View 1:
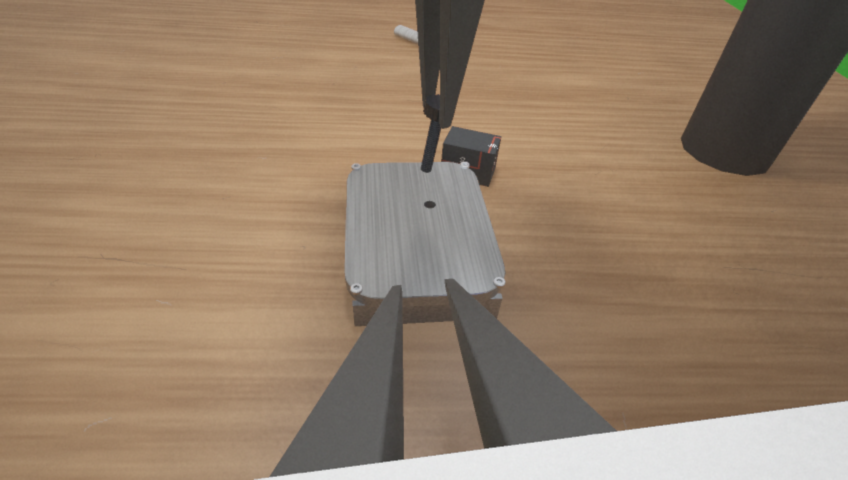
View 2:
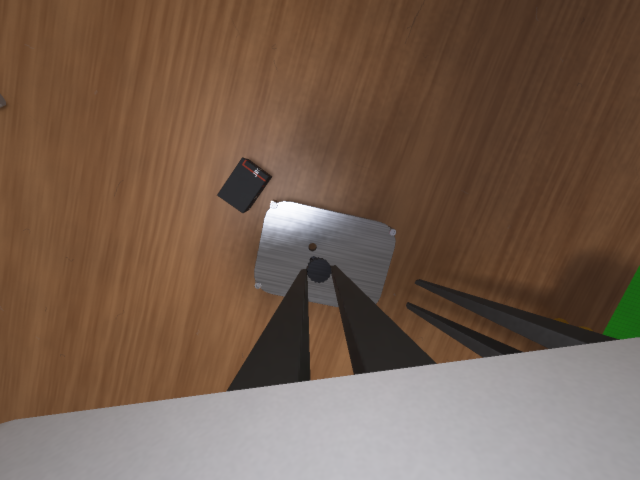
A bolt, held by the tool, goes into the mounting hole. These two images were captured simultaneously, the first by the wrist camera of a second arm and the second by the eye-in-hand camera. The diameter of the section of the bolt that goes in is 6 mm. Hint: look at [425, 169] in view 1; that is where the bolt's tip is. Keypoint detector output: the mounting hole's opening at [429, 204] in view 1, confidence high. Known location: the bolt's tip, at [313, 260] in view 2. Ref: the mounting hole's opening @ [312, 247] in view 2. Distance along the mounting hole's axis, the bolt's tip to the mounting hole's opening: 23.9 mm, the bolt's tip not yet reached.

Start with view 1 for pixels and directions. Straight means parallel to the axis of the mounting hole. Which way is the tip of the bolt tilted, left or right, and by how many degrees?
Left, 7 degrees
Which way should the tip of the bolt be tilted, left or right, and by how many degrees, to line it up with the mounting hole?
Right, 7 degrees
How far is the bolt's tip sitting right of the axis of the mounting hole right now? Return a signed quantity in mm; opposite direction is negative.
-3.4
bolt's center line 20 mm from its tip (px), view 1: [433, 136]
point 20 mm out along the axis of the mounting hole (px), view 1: [432, 174]
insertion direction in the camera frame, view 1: [-0.06, 0.72, 0.69]
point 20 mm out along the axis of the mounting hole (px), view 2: [313, 253]
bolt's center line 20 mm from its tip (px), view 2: [316, 265]
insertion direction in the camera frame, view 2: [-0.04, -0.21, 0.98]
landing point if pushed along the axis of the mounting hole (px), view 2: [312, 251]
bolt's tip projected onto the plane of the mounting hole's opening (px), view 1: [423, 206]
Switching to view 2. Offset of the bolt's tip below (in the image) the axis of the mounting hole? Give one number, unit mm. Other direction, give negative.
3.8
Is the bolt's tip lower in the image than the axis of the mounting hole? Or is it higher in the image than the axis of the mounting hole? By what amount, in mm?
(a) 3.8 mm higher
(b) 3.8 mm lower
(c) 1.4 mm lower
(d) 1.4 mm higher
b
